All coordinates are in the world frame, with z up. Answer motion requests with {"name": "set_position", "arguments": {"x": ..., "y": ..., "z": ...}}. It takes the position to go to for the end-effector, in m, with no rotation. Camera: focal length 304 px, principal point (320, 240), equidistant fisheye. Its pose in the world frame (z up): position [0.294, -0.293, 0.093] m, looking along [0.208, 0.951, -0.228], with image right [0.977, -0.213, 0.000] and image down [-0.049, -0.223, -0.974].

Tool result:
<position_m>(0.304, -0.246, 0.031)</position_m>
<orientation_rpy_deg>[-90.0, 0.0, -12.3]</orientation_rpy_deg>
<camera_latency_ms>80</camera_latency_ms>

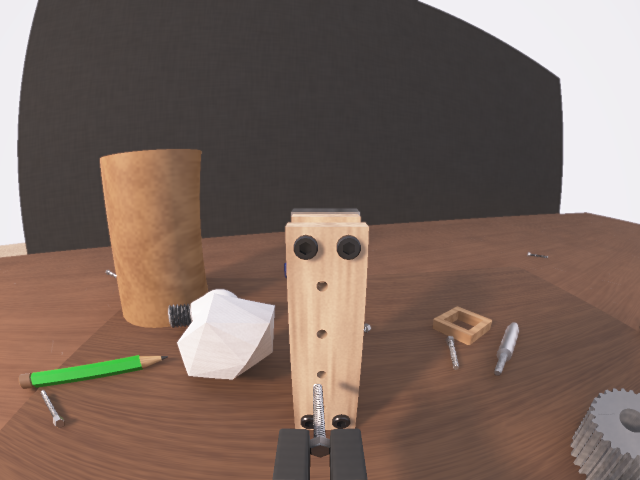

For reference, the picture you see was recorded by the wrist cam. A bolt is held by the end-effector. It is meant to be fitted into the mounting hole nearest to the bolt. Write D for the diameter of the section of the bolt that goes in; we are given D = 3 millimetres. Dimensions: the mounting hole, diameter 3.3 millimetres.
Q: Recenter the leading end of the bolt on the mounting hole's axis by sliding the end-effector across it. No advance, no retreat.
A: {"name": "set_position", "arguments": {"x": 0.305, "y": -0.246, "z": 0.030}}
